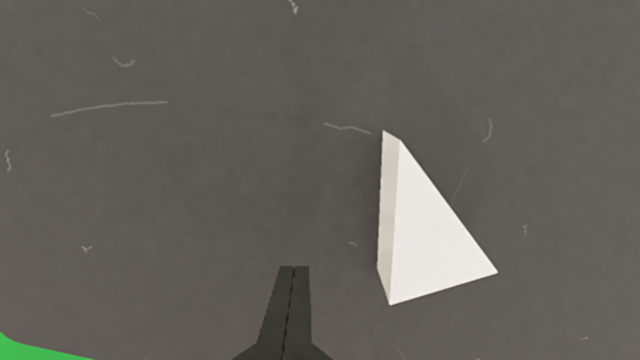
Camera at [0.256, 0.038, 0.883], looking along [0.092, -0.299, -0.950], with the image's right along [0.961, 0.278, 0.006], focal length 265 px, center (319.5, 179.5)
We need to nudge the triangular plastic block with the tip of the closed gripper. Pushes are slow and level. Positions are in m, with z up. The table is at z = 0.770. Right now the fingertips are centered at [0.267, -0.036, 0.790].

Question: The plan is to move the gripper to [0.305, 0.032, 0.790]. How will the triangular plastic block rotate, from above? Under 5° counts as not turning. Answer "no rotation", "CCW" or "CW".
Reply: CW
